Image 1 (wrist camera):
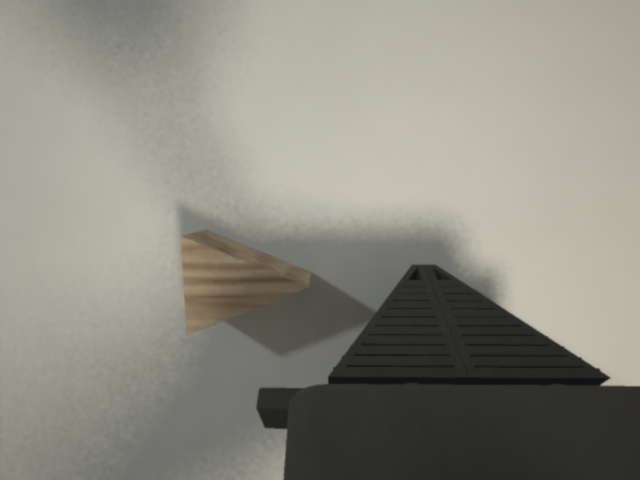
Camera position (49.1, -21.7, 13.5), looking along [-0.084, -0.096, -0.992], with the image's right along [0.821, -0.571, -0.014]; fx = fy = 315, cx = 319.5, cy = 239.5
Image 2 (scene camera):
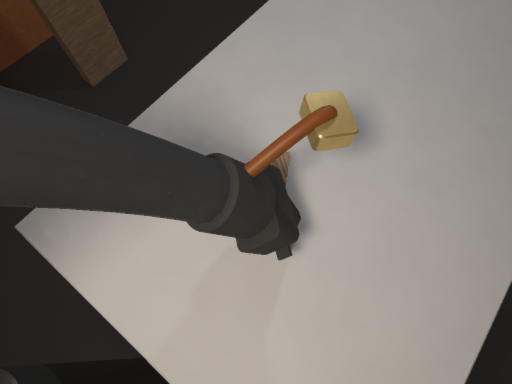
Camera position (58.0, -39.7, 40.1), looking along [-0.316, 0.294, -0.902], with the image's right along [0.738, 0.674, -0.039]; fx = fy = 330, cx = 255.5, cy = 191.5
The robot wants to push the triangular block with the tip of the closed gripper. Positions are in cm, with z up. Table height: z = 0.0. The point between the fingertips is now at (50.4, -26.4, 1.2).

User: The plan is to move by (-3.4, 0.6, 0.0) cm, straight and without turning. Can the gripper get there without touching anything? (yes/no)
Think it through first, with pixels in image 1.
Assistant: Path of the gripper's tip: (418, 279) to (339, 314)
Height above the table: 1.2 cm to 1.2 cm
Nothing is in the way.
Answer: yes

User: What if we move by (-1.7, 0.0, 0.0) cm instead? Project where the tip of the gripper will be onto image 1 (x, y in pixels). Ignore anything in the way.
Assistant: (384, 302)
